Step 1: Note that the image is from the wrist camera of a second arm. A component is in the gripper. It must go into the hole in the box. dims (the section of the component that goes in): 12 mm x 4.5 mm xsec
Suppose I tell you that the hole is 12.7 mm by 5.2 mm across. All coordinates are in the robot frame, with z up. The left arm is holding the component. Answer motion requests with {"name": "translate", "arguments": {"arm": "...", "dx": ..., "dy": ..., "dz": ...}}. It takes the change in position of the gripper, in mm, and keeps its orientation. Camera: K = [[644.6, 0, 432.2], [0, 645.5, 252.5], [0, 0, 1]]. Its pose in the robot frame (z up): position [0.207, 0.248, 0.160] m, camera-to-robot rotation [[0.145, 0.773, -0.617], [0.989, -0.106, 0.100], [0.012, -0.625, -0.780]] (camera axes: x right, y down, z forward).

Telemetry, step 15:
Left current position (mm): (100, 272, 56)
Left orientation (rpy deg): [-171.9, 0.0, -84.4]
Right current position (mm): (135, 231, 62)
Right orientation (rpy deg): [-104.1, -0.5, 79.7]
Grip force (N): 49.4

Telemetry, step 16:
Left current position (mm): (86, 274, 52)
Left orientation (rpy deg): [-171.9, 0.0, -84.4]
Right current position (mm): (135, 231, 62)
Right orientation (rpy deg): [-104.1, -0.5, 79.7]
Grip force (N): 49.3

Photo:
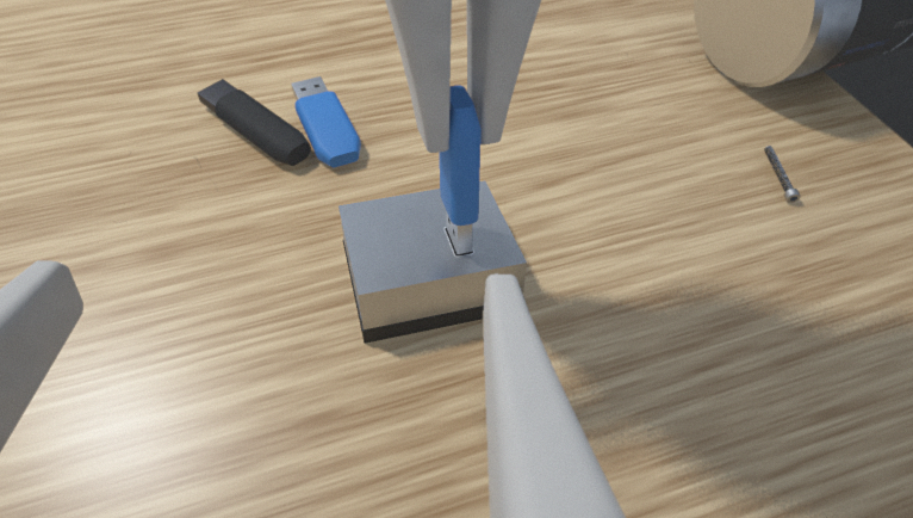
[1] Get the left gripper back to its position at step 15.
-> {"name": "translate", "arguments": {"arm": "left", "dx": 14, "dy": -2, "dz": 4}}

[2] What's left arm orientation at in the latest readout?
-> [-171.9, 0.0, -84.4]

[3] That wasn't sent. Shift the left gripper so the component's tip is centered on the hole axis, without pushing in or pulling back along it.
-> {"name": "translate", "arguments": {"arm": "left", "dx": 0, "dy": 0, "dz": 0}}
